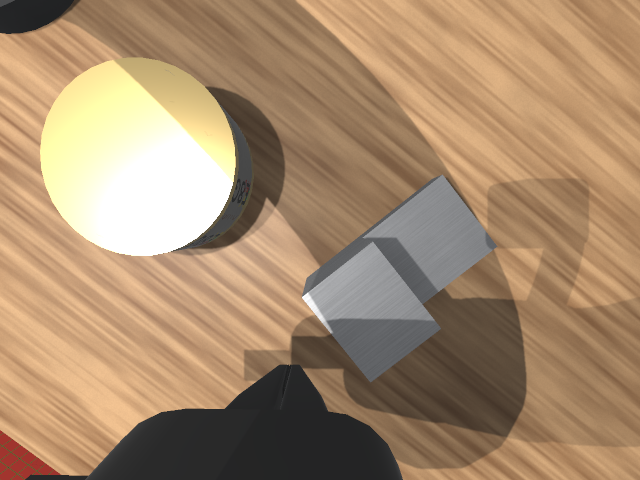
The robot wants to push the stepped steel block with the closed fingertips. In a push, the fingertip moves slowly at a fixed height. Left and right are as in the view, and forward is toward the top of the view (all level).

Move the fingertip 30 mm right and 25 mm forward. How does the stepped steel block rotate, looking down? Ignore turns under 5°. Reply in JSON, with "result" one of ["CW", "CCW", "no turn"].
{"result": "no turn"}

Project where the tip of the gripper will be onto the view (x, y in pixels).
[358, 317]
